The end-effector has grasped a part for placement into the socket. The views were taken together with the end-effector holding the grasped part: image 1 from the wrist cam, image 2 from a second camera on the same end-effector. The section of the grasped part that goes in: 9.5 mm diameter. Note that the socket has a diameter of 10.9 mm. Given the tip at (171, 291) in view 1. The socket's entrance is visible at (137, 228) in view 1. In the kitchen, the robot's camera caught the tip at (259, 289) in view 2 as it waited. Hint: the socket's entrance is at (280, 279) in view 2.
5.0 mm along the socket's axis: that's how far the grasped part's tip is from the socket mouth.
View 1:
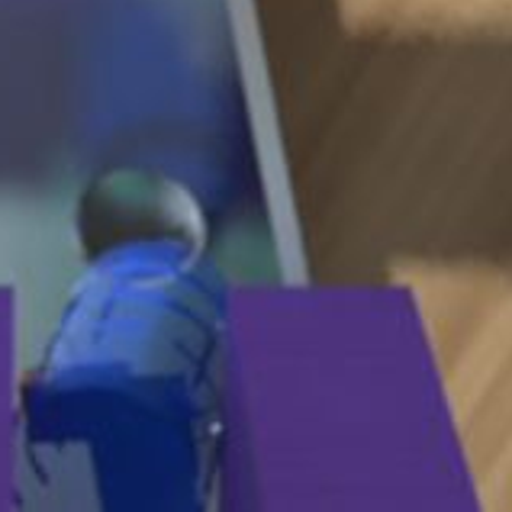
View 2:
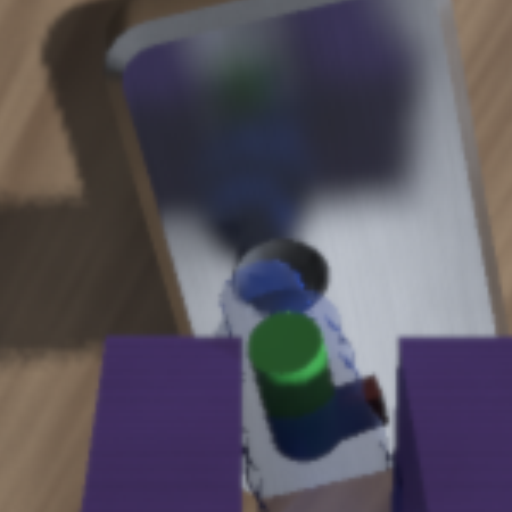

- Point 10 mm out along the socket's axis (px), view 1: (134, 292)
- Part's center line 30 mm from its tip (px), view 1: (103, 476)
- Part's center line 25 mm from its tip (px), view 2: (322, 475)
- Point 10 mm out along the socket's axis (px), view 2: (291, 338)
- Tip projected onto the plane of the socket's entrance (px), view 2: (254, 261)
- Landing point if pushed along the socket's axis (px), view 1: (172, 259)
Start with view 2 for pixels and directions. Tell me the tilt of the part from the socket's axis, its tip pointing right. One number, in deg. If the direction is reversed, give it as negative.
-7
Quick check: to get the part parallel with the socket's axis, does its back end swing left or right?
Left
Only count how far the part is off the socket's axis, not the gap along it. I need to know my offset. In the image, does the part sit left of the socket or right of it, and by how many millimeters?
Left of it, 3 mm
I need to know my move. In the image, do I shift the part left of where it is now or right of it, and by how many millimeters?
Right of it, 3 mm
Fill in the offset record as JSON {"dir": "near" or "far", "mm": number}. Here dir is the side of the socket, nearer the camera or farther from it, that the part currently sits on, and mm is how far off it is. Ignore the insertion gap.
{"dir": "near", "mm": 3}
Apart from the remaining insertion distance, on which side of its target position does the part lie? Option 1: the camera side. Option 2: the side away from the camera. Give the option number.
1
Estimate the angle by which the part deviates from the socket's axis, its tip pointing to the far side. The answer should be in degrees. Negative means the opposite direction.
-8
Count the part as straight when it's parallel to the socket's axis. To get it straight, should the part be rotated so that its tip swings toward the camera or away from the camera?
Away from the camera
